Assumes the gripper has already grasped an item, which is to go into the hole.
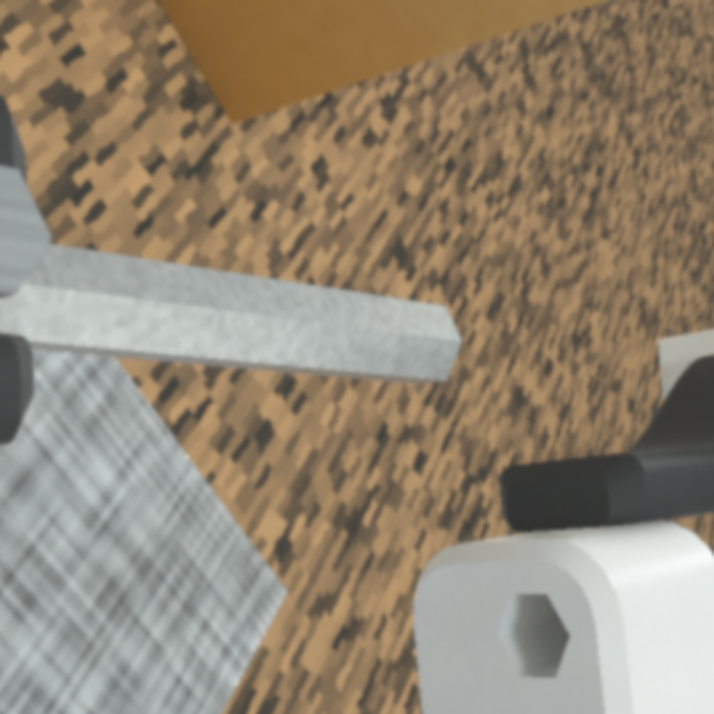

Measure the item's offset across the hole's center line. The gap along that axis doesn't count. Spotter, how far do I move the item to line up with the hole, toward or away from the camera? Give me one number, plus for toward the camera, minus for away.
+4.6 mm
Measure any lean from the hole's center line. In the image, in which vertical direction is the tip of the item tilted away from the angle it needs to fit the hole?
Down
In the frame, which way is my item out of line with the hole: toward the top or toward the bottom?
top
